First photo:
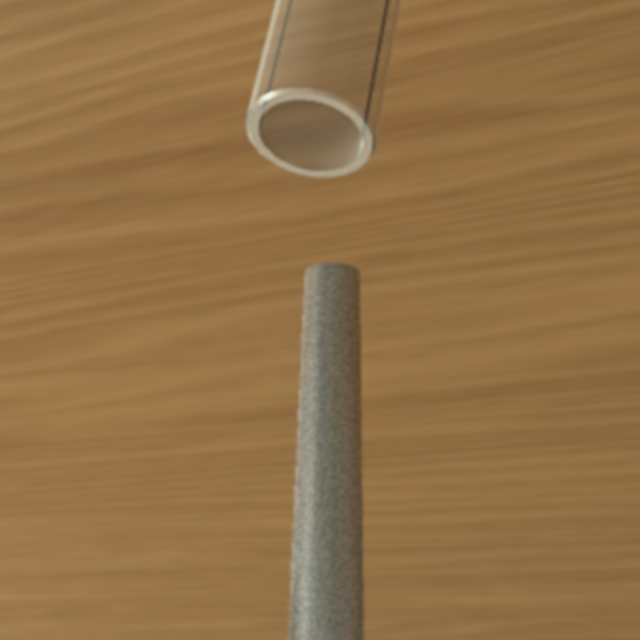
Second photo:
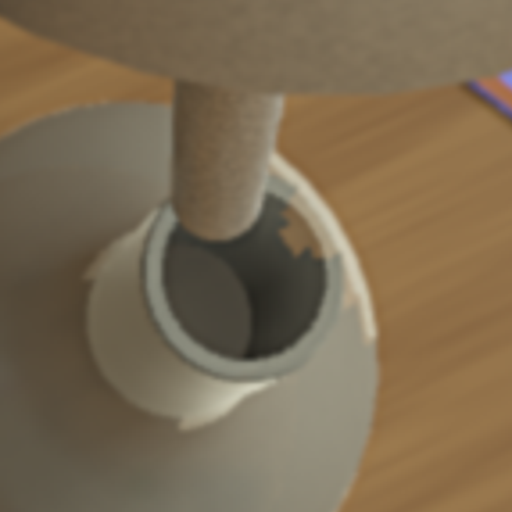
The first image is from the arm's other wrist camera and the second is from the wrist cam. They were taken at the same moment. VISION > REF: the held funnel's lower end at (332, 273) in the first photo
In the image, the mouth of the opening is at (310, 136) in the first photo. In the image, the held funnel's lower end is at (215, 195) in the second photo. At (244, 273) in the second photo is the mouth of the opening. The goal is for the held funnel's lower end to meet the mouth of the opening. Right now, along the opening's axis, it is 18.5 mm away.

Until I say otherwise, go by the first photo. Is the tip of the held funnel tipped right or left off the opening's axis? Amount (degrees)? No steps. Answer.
Left, 9°
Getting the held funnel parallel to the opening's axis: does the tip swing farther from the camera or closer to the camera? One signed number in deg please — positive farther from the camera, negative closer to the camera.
11
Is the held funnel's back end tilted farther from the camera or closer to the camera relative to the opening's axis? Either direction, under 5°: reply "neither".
Farther
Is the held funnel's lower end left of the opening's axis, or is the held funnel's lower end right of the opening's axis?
Right
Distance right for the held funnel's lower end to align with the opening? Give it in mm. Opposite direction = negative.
-6.1
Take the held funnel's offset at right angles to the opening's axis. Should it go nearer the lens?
Yes
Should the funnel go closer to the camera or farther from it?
Closer
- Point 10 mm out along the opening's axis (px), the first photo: (297, 198)
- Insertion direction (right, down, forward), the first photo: [0.13, -0.85, 0.51]
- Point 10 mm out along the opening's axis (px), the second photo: (269, 255)
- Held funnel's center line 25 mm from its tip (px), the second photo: (233, 46)
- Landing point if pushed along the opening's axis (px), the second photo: (174, 233)
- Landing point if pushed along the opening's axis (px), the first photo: (354, 156)
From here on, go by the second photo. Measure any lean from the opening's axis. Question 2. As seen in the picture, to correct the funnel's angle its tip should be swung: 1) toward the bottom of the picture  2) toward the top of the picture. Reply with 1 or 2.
2
